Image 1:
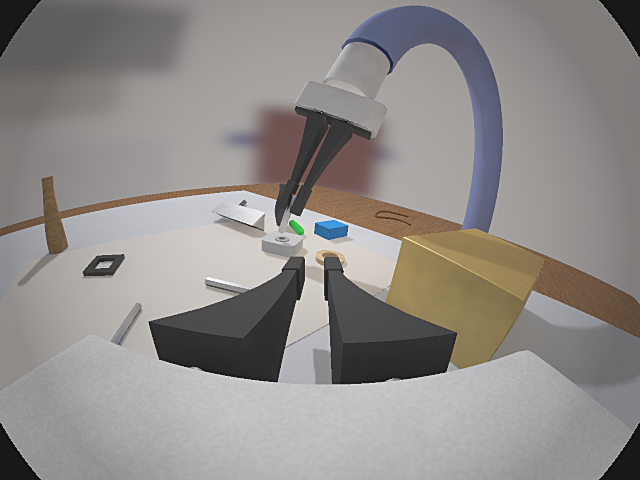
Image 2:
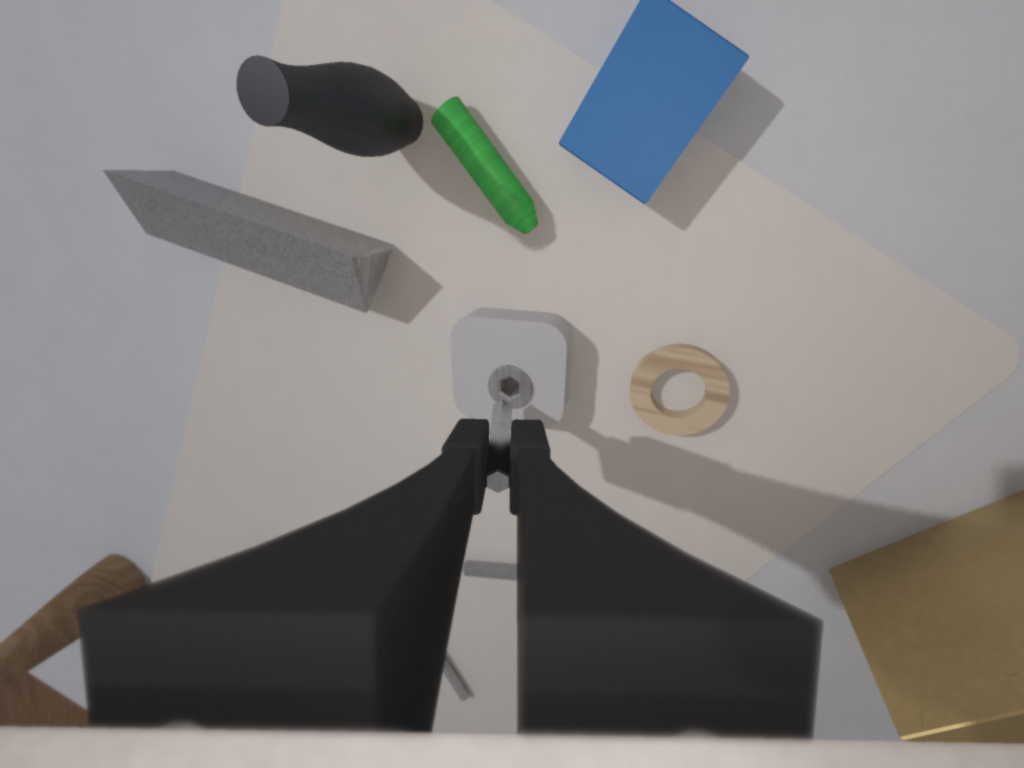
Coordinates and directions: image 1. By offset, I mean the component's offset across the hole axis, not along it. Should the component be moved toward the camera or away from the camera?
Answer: away from the camera

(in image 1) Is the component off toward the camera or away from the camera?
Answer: toward the camera

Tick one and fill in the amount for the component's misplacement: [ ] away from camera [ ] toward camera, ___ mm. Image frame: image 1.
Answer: Toward camera, 4.2 mm

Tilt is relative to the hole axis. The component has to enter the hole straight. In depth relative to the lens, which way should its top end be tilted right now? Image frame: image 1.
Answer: Away from the lens

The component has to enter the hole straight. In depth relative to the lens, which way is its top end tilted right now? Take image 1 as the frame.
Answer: Toward the lens

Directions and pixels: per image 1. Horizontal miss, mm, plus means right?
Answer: -1.7 mm

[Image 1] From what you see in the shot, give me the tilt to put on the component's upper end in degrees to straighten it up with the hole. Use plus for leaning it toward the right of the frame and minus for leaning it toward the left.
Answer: -14°

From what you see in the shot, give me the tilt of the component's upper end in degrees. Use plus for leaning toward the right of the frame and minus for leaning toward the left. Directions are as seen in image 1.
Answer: 14°

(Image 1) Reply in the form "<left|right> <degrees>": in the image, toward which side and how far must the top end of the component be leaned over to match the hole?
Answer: left 14
